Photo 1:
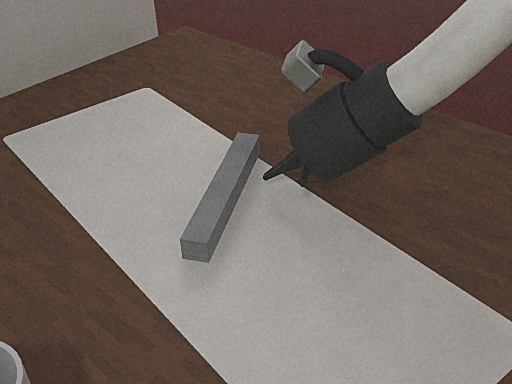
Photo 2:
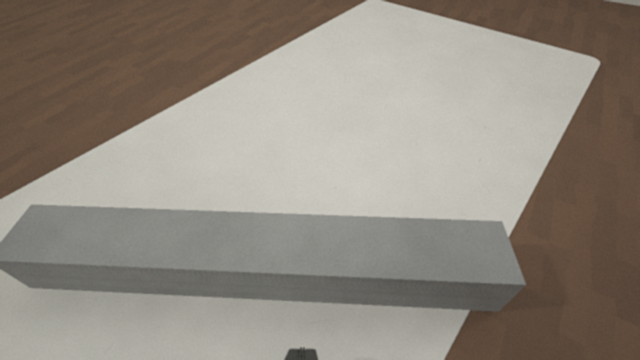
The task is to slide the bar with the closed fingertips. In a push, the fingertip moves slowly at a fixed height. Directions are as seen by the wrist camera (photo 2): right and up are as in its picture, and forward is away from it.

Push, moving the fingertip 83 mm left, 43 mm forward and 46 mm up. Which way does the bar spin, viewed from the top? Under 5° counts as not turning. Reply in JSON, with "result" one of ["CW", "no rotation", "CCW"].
{"result": "CW"}

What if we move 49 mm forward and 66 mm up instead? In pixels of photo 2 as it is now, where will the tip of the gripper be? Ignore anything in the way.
(308, 158)

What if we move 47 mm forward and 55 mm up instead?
(307, 180)

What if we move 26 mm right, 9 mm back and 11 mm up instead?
(389, 333)

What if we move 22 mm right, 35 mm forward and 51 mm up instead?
(359, 191)
